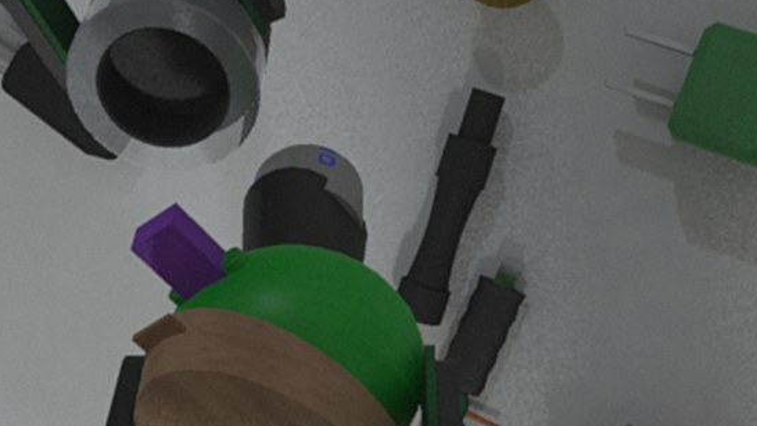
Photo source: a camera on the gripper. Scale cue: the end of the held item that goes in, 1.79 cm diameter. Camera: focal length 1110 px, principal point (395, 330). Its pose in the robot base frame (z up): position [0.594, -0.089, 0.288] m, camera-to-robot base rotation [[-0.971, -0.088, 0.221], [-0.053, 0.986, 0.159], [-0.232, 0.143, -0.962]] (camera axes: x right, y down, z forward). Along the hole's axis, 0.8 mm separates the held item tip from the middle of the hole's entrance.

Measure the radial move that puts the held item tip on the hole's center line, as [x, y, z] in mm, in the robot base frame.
[19.4, -13.9, 14.3]
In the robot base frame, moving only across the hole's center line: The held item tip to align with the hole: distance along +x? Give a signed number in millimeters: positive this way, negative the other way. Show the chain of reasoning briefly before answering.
Move right ≈ -25.1 mm, along [-0.92, 0.15, -0.36]
Move to the far side ≈ -12.0 mm, along [0.31, 0.85, -0.44]
x: -25.1 × -0.92 + -12.0 × 0.31 = 19.4 mm
So: 19.4
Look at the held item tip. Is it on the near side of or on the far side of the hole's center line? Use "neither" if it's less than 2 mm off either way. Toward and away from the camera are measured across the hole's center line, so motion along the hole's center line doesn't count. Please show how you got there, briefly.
Tip at (308, 189), hole at (163, 89)
Gap along the axis ≈ 0.8 mm
Pushed straight in, it lands at (308, 186)
Its miss has a component of 65.5 px to the far side
Scale that way ≈ 5.44 px/mm
Offset = 65.5 / 5.44 = 12.0 mm
So: Far side
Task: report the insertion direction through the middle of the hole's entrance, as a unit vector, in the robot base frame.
[0.24, -0.51, -0.82]
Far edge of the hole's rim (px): (156, 144)
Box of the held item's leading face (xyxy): [256, 143, 360, 231]
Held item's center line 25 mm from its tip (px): (301, 282)
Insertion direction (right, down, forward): [-0.02, -0.64, 0.76]
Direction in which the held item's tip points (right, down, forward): [-0.02, -0.64, 0.76]
